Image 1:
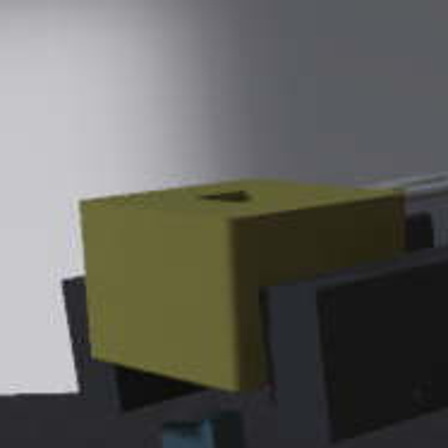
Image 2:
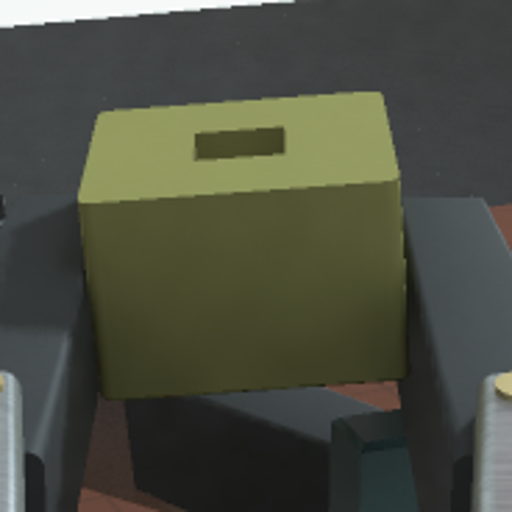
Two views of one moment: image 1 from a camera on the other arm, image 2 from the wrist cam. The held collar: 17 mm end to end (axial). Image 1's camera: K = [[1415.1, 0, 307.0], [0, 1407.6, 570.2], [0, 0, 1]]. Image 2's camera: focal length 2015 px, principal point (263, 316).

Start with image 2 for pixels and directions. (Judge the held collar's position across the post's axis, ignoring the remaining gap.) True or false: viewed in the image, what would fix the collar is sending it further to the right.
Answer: True

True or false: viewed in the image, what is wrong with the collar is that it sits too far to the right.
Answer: False

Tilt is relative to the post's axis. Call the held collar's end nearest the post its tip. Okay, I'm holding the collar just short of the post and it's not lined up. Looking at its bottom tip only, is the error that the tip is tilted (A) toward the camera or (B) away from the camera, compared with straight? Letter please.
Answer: B

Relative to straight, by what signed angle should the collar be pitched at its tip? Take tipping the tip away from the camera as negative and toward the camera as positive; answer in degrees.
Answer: +2°

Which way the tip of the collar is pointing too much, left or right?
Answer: It points too much to the right.

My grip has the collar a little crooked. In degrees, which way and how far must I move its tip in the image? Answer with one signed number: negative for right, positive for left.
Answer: 5°

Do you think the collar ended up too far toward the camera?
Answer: No

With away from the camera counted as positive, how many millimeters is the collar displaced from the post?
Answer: 1 mm

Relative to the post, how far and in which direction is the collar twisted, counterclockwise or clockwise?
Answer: It's twisted 19° clockwise.
